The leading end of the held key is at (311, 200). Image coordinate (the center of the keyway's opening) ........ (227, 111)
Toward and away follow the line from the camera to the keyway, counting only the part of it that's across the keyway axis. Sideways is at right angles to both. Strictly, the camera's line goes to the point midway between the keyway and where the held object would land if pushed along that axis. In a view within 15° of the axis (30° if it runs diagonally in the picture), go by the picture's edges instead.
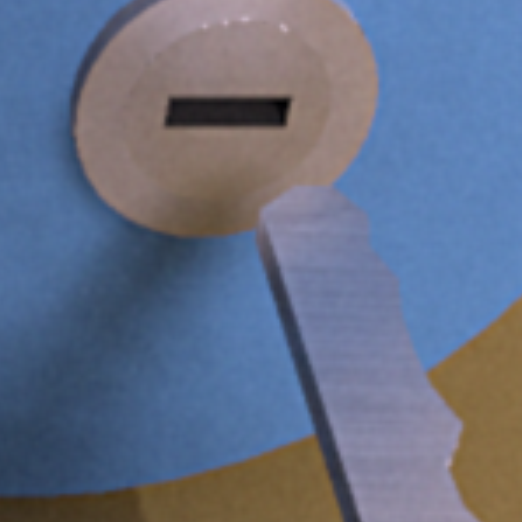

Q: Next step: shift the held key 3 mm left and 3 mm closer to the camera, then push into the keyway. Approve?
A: No. Swing the held key's rear end 3 degrees right and 2 degrees farther from the camera, pivoting on its tip. Then make that move, and guide it straight in.
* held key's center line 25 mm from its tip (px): (401, 455)
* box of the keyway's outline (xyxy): [162, 95, 292, 128]
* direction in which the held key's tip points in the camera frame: [-0.09, -0.58, 0.81]
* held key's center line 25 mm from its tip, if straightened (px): (430, 456)
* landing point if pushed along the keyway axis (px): (277, 127)
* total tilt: 4 degrees
